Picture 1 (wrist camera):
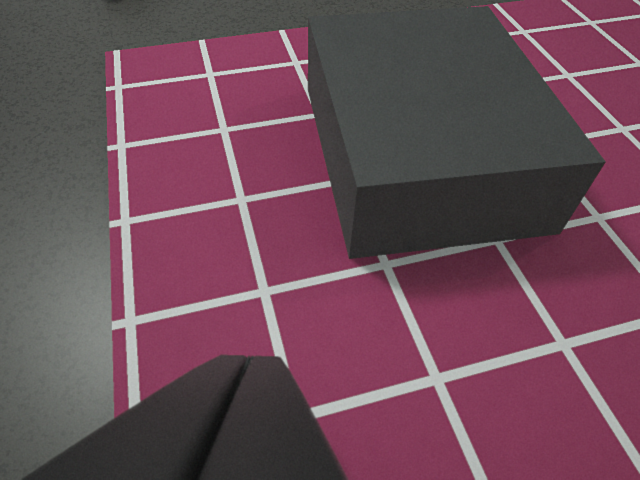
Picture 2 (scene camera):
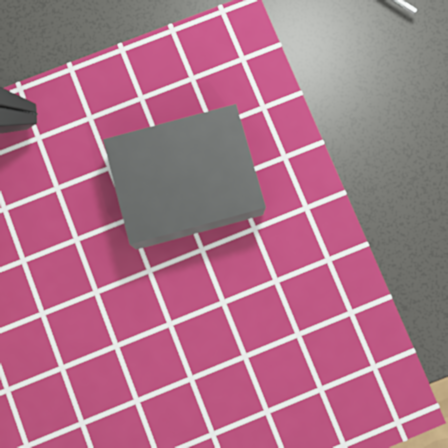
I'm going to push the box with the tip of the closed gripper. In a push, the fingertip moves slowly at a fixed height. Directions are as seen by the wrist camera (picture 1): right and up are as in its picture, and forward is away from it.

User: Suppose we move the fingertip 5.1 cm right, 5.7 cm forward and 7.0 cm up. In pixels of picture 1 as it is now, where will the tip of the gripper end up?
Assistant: (409, 150)

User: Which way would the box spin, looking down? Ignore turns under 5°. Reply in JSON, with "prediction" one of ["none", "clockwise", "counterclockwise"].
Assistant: {"prediction": "none"}

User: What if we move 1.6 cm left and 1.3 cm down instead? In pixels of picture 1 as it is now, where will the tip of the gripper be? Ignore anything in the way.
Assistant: (189, 435)
